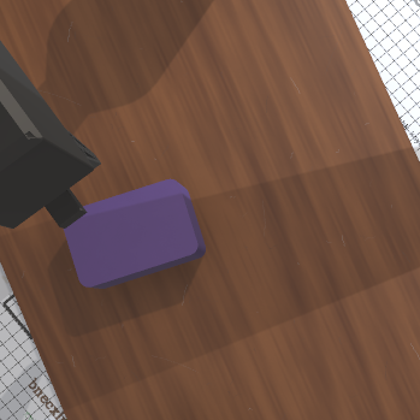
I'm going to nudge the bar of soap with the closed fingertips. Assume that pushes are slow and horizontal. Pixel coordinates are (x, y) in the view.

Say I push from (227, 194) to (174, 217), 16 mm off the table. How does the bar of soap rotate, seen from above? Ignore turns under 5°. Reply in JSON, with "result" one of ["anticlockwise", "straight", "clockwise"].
{"result": "straight"}
